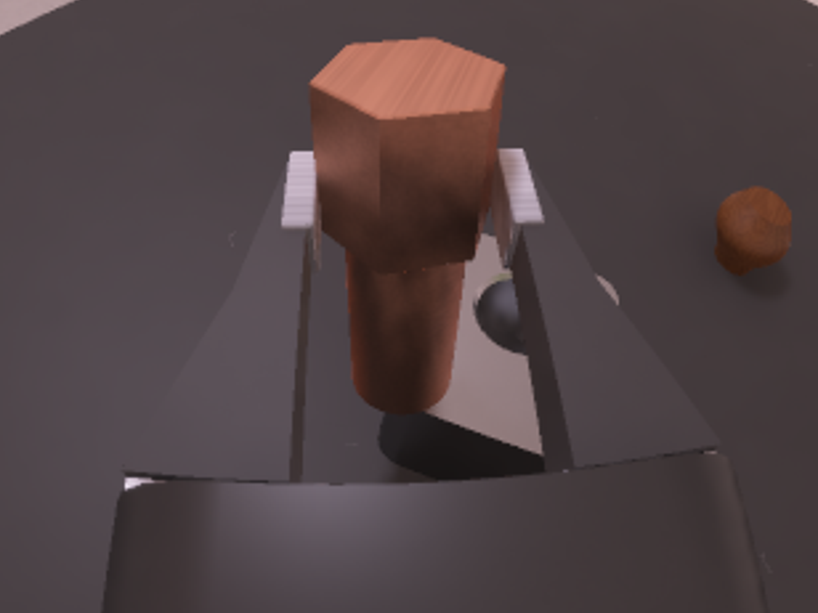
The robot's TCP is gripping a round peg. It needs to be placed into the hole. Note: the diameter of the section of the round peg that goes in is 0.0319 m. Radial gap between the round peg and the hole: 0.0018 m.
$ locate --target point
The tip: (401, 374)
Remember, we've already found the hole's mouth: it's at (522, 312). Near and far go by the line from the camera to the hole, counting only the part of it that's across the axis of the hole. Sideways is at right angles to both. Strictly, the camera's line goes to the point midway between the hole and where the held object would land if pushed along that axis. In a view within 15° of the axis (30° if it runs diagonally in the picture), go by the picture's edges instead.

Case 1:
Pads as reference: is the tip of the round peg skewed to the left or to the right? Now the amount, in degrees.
0°
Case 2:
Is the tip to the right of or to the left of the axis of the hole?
Left
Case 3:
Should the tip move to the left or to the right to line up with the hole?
Right
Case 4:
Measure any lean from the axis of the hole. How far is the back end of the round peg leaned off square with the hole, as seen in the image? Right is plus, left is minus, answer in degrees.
-10°
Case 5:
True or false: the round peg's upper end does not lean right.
true
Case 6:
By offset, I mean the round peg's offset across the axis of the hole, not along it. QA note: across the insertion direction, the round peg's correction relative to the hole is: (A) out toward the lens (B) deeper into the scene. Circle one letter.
B
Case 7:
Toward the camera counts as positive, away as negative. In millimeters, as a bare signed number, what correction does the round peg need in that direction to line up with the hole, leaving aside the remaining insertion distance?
-52
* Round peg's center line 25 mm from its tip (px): (403, 323)
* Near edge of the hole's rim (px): (510, 346)
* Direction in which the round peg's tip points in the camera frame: [0.01, 0.82, 0.58]
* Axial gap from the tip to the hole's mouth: 9 mm
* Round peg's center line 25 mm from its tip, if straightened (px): (414, 332)
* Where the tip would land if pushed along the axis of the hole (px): (397, 387)
